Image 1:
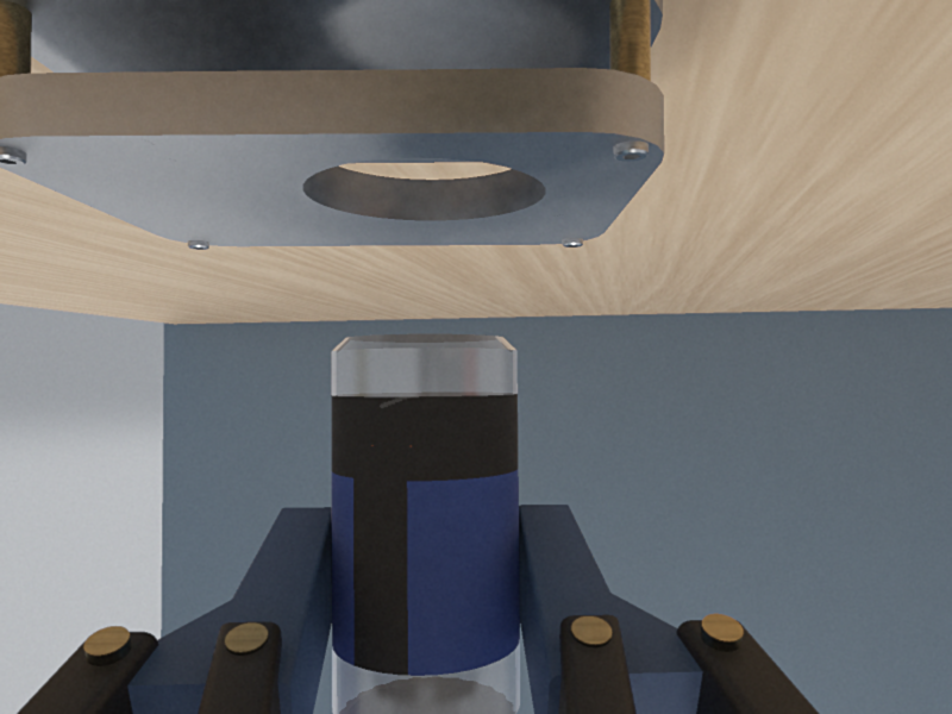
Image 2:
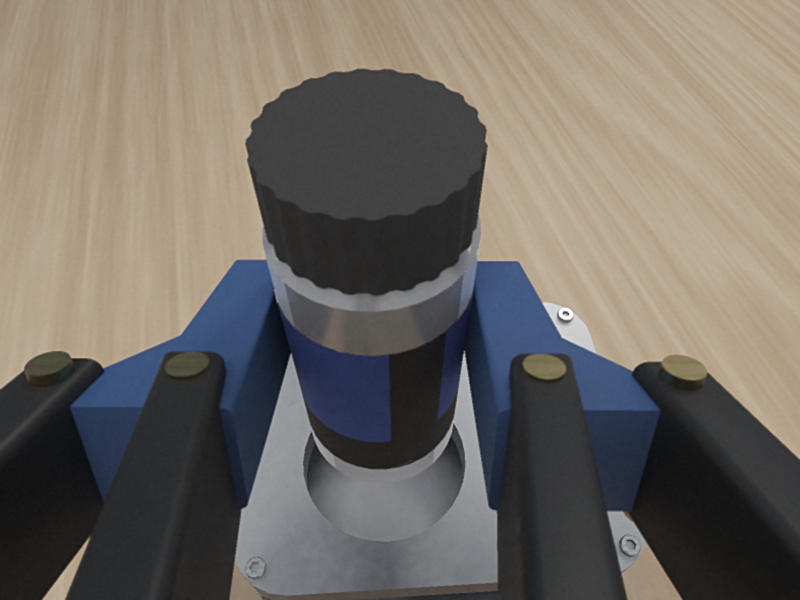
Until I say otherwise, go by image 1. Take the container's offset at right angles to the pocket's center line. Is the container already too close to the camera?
Yes
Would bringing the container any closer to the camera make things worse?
Yes
